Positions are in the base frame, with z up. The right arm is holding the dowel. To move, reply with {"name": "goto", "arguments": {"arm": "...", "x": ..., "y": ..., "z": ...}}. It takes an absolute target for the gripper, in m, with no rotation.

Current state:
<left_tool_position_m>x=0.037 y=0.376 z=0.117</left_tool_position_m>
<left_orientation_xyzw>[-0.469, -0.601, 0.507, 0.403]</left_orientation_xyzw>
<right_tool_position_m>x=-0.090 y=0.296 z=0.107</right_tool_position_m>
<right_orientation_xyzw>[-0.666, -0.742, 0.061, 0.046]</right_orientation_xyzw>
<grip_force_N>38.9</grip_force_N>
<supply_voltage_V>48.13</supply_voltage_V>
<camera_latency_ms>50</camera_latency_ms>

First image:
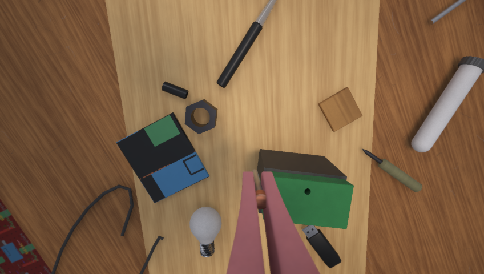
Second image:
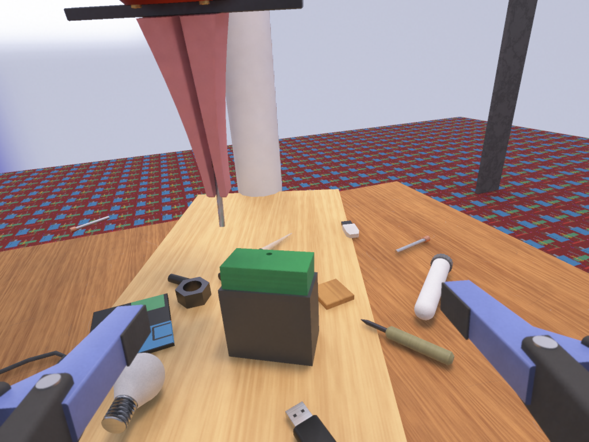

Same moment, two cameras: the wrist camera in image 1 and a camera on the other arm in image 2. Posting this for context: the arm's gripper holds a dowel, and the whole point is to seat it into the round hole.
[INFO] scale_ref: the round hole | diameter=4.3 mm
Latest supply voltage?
48.13 V
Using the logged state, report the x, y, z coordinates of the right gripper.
x=-0.090 y=0.296 z=0.107
